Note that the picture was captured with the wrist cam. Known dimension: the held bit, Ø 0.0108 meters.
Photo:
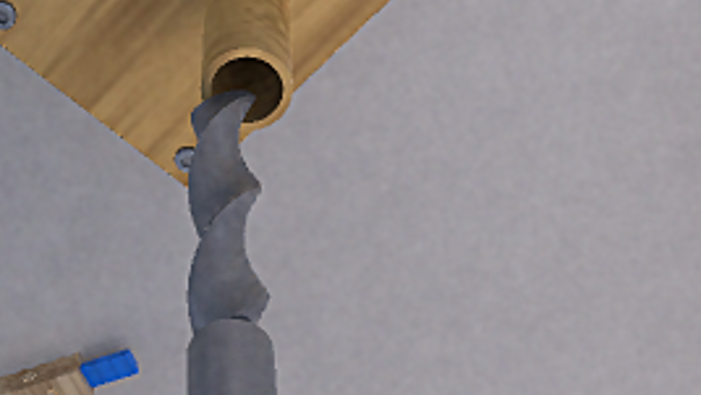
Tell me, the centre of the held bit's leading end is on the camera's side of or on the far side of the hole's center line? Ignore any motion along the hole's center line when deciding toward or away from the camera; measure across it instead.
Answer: Far side
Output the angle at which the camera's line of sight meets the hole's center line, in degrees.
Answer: 29
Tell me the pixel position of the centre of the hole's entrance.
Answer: (246, 90)
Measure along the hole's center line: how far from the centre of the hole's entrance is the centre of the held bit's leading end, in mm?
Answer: 0 mm
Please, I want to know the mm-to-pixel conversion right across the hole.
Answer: 6.4
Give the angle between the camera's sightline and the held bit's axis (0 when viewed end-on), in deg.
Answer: 28
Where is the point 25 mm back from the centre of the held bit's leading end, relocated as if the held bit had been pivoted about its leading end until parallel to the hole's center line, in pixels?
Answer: (219, 197)
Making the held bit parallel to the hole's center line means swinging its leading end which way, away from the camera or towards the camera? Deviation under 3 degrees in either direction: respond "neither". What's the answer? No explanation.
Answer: neither
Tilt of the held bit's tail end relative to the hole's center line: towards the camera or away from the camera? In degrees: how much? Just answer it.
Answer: 2 degrees towards
